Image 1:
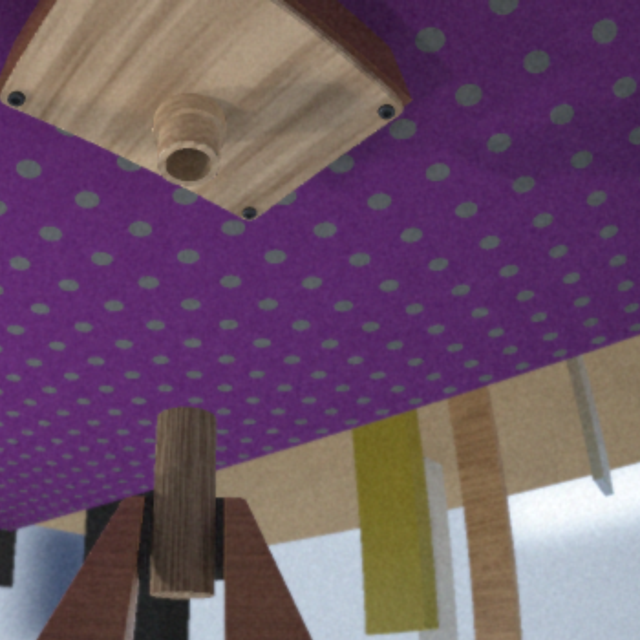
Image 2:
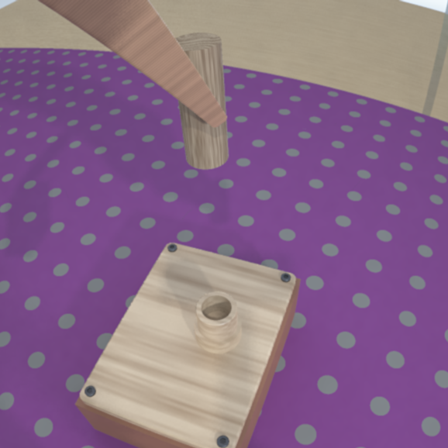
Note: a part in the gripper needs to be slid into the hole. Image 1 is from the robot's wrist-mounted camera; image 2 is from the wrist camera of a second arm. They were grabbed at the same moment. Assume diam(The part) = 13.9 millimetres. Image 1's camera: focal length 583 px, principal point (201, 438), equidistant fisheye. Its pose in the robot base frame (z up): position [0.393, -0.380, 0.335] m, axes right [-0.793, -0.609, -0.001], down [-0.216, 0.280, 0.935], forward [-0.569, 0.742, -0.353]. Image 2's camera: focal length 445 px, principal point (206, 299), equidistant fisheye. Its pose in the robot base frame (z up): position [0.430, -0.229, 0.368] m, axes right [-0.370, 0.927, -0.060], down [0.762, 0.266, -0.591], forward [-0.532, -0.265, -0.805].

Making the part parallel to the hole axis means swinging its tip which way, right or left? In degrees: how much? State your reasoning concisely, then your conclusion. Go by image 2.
Tip at (207, 156)
30 mm back along its center line: (199, 75)
If it were straight, that would be at (201, 74)
The difference has a component of 2.0 px left
At about 3.5 px/mm, that's 2.0 / 3.5 = 0.6 mm
Its tail end leans asin(0.6 / 30) = 1° that way, so its tip points right
Answer: left, 1°
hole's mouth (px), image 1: (188, 165)
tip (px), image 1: (186, 419)
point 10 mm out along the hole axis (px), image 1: (188, 187)
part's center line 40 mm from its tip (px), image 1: (182, 591)
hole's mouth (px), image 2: (216, 307)
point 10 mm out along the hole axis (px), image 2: (215, 294)
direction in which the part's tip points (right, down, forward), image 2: [0.08, 0.57, 0.81]
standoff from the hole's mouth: 84.6 mm
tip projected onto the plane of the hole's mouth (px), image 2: (217, 306)
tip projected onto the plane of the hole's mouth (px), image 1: (190, 167)
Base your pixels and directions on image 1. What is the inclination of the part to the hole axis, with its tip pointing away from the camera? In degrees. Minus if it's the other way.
1
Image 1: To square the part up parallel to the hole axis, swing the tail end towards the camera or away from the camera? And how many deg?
away, 1°
